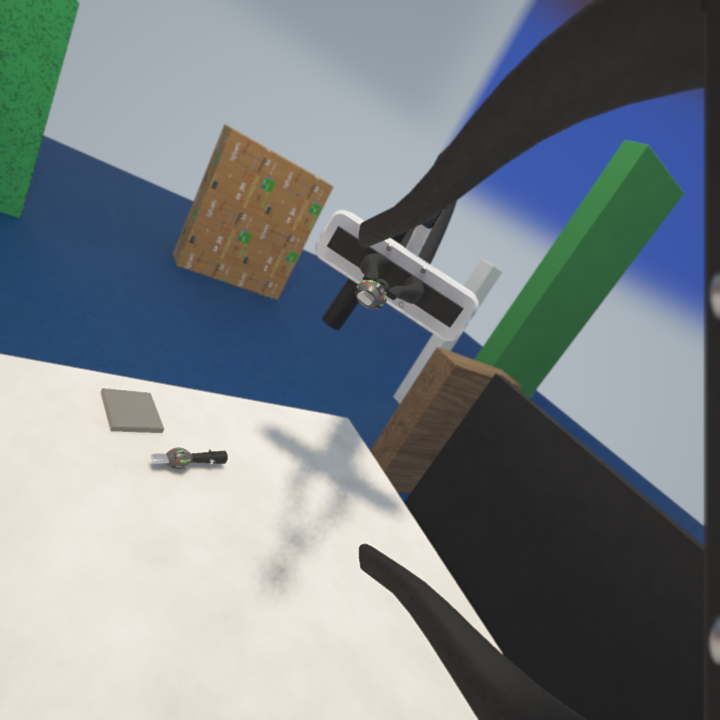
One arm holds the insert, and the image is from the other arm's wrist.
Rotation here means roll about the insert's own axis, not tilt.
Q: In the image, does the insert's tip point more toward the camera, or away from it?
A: toward

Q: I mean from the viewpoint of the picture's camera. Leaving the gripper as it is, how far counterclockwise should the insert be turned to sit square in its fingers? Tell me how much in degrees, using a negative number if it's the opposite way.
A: 4.5
